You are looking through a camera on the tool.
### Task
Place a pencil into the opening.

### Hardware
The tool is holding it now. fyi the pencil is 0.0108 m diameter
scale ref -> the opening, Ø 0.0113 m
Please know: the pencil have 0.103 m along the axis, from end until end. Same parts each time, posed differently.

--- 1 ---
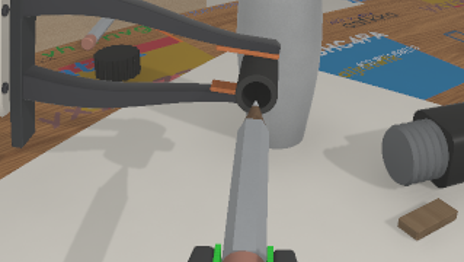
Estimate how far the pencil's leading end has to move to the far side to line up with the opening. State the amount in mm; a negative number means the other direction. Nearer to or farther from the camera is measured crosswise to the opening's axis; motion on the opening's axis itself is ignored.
-2.0

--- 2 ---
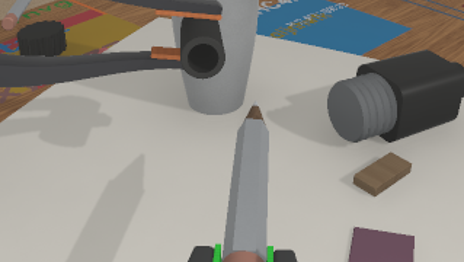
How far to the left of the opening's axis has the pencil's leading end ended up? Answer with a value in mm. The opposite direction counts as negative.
-15.7
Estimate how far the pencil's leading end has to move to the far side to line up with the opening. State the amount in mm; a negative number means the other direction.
-21.6

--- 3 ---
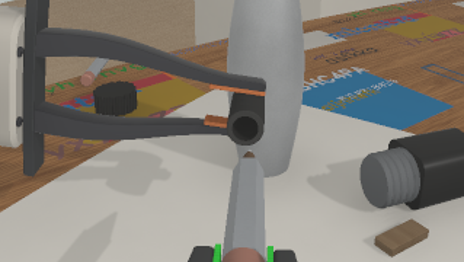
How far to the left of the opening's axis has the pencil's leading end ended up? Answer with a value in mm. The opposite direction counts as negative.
-2.6

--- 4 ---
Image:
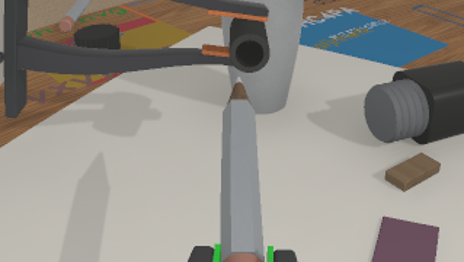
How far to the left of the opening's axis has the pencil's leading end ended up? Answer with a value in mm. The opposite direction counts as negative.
4.5
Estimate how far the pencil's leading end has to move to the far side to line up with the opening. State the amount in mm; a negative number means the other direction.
-3.1

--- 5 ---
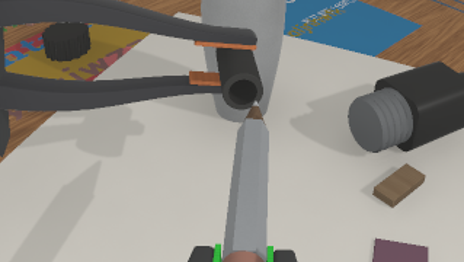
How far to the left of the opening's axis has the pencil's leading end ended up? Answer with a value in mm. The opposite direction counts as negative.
-3.9
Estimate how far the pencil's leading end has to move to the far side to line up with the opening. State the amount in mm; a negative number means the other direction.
0.0

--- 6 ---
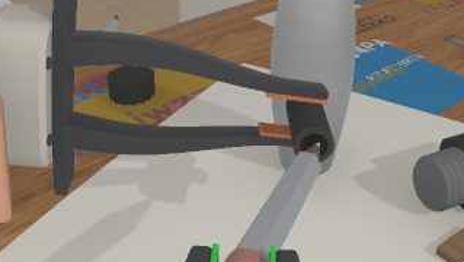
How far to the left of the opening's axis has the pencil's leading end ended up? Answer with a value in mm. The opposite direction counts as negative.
-2.1
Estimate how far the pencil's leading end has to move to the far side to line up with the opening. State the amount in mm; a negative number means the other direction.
2.5

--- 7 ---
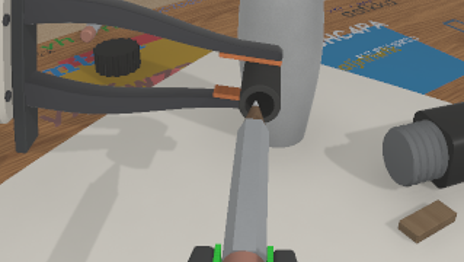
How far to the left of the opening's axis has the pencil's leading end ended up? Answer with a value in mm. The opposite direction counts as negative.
1.6
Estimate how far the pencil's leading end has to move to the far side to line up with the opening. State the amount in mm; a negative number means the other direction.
1.9

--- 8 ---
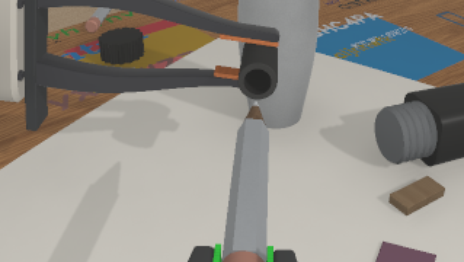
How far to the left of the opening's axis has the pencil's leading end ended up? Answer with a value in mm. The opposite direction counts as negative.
0.0
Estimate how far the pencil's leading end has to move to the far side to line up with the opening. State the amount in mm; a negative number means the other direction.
0.0
